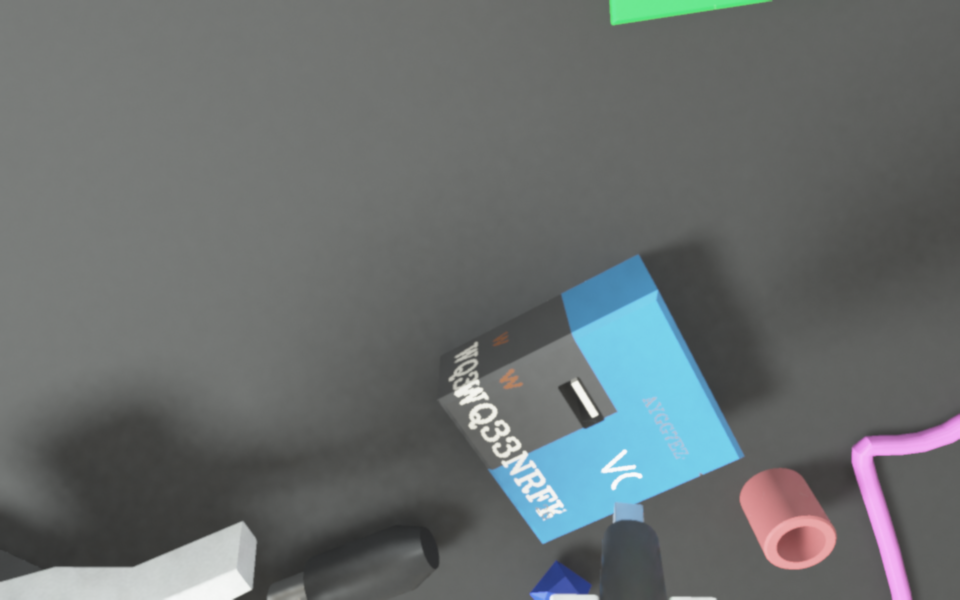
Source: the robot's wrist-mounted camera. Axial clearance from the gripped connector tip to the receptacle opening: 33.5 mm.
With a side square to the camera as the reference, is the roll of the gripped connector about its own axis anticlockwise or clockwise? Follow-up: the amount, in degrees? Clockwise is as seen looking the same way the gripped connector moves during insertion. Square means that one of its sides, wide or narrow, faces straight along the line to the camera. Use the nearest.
6° clockwise
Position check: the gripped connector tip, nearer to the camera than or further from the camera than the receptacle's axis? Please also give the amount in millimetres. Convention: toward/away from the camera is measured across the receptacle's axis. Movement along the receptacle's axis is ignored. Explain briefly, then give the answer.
Tip at (626, 536), receptacle at (581, 403)
Gap along the axis ≈ 33.5 mm
Pushed straight in, it lands at (594, 416)
Its miss has a component of 15.5 px further from the camera
Scale that way ≈ 3.99 px/mm
Offset = 15.5 / 3.99 = 3.9 mm
Final answer: 3.9 mm further
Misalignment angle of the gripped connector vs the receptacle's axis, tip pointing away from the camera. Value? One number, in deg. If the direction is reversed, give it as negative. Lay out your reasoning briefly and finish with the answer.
If it were straight, the gripped connector would be seen about 46° from end-on
It's seen about 27° from end-on
Its rear end leans 46 - 27 = 19° nearer to the camera, so its tip points further from the camera
Final answer: 19
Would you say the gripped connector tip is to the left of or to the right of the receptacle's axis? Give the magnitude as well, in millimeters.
1.8 mm right
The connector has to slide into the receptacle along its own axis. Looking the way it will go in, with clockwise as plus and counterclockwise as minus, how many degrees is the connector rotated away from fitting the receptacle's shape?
+31°
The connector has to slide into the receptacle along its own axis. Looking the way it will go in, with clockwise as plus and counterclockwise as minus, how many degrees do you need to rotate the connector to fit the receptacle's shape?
-31°
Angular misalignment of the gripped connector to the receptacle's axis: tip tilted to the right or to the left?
right
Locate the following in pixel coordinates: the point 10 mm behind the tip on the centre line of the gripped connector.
(627, 568)
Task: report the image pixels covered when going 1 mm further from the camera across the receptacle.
4.0
